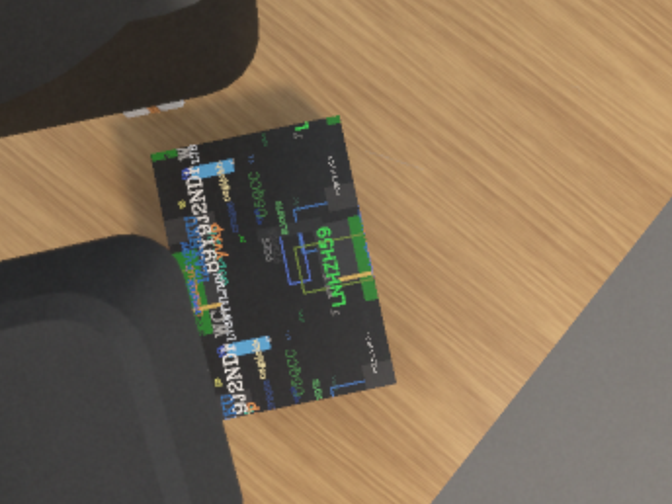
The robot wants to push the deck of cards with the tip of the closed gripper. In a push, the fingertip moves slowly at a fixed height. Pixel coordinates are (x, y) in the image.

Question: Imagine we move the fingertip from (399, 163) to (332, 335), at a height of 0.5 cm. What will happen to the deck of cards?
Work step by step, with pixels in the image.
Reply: In the image, it goes mostly down.
The center of mass is at (272, 267).
The push's line passes right of the center of mass.
Pushing down, right of the center of mass, turns it clockwise.
Answer: It slides, and turns clockwise by about 20° (seen from above).
